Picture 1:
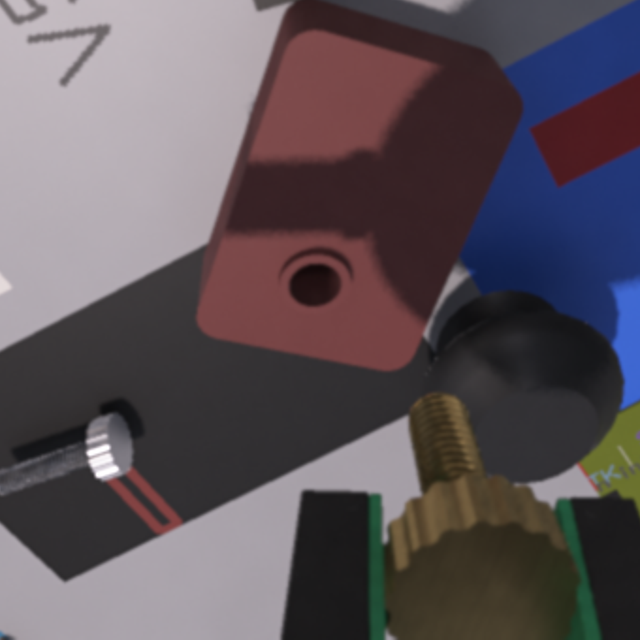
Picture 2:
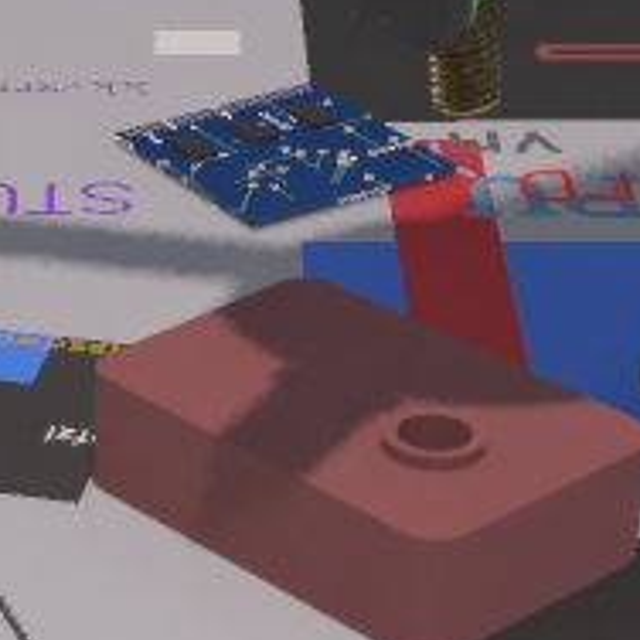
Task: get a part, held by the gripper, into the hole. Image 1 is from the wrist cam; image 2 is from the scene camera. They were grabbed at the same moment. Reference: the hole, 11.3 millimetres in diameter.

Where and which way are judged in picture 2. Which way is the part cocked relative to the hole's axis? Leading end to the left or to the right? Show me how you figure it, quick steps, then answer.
Leading end at (467, 103)
10 mm back along its center line: (462, 38)
If it were straight, that would be at (473, 38)
The difference has a component of 11.0 px to the left
At about 7.18 px/mm, that's 11.0 / 7.18 = 1.5 mm
Its back end leans asin(1.5 / 10) = 9° that way, so its leading end points to the right
So: Right
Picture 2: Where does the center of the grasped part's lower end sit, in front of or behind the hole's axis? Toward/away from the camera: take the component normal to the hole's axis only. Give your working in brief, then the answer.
Picture 2: leading end at (467, 103), hole at (434, 432)
Picture 1: leading end at (437, 417), hole at (315, 285)
Let g be the gap along the axis, d the offset away from picture 2's camera, and s the offset to the right in picture 2
s ≈ -0.3 mm
In picture 2 it looks 48.0 mm out along the axis: 0.88 g + 0.48 d = 48.0
In picture 1 it looks 17.5 mm across the axis (right is positive): 0.96 d + 0.3 s = 17.5
Solving: g = 44.6 mm, d = 18.3 mm
So: Behind
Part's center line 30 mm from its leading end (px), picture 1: (477, 576)
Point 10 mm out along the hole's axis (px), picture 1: (318, 316)
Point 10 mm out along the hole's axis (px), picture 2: (440, 373)
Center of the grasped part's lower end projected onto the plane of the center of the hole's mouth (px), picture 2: (438, 374)
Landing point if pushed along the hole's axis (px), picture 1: (395, 253)
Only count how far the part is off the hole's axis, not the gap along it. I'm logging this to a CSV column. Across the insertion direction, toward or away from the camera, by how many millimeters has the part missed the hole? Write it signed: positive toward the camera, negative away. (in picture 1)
4.3
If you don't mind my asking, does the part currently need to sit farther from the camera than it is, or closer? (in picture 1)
farther
